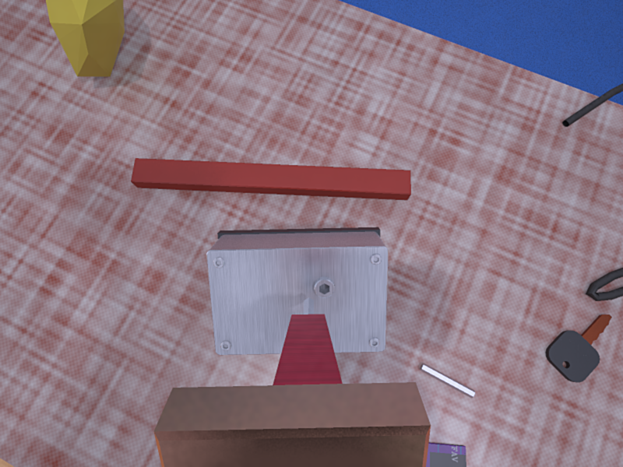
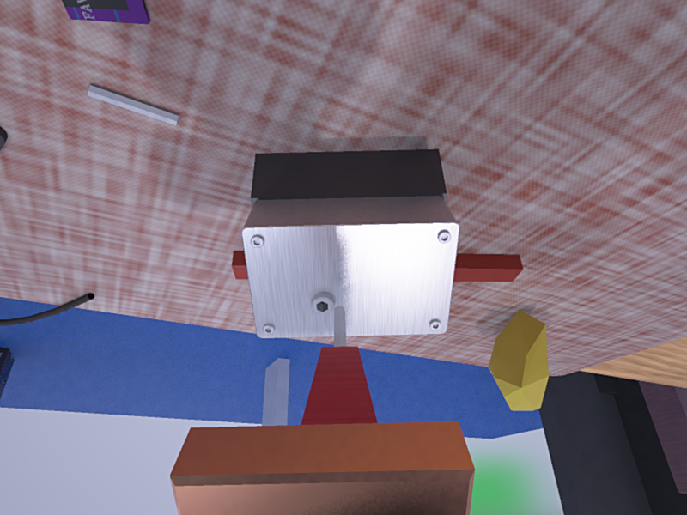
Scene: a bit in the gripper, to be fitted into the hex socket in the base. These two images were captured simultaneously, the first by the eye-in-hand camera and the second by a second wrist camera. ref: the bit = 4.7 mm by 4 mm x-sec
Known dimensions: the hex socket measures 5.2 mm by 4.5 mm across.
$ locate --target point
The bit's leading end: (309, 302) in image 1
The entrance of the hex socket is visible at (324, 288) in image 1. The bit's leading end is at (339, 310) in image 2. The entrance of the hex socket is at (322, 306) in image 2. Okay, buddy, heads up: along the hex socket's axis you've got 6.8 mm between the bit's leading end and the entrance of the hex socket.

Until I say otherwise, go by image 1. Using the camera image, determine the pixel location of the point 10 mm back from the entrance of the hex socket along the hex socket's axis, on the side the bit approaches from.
(325, 298)

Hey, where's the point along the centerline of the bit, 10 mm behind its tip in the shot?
(308, 311)

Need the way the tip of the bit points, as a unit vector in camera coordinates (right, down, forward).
[0.01, -0.19, 0.98]

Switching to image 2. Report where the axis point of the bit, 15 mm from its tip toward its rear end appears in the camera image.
(340, 337)

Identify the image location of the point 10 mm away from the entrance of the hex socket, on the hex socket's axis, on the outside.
(321, 322)

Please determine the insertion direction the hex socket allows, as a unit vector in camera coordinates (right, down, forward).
[-0.01, -0.48, 0.87]

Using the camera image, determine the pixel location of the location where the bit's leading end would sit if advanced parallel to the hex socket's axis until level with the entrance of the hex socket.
(339, 299)

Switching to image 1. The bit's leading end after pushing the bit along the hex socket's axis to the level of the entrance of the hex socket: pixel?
(309, 296)

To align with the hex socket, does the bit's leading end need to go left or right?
Right

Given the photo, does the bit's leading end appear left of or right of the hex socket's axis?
Left

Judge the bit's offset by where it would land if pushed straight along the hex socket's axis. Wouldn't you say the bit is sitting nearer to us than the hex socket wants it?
No

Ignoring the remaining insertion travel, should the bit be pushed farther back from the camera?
No.
